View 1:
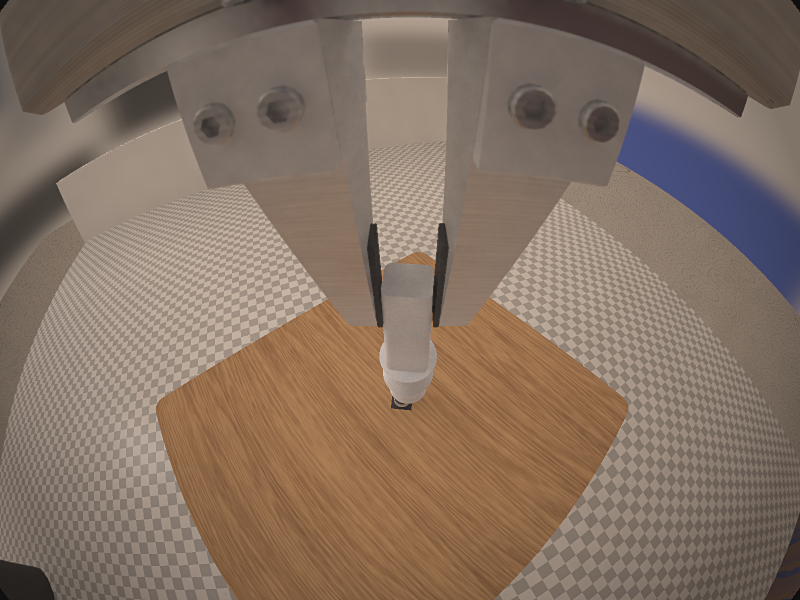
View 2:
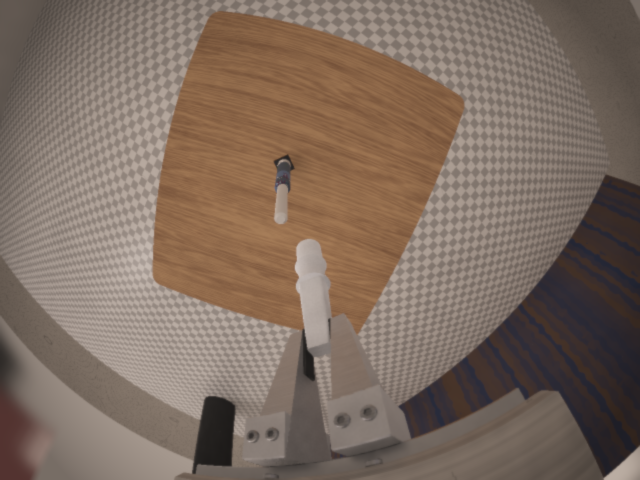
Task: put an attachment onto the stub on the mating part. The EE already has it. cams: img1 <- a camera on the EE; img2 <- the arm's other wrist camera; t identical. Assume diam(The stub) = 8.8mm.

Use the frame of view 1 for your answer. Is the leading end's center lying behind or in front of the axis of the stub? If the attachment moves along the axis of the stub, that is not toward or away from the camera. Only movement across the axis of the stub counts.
In front
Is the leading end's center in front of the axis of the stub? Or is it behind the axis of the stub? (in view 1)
In front
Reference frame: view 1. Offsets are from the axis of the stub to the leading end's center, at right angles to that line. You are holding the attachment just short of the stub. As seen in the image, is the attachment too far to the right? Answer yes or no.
Yes
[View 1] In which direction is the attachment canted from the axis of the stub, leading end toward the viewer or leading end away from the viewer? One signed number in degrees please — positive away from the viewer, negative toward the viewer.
0
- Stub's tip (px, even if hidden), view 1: [397, 336]
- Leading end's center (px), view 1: [408, 386]
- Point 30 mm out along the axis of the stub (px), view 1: [395, 304]
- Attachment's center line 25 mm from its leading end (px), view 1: [408, 366]
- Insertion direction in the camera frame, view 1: [0.02, 0.54, 0.84]
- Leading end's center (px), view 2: [308, 249]
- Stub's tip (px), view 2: [280, 219]
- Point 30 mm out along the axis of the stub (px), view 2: [279, 245]
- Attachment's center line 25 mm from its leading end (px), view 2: [311, 272]
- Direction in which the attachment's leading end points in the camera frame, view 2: [-0.11, -0.54, 0.83]
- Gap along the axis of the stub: 4.5 mm
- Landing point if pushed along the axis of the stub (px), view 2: [308, 245]
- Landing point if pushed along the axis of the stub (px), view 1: [408, 388]
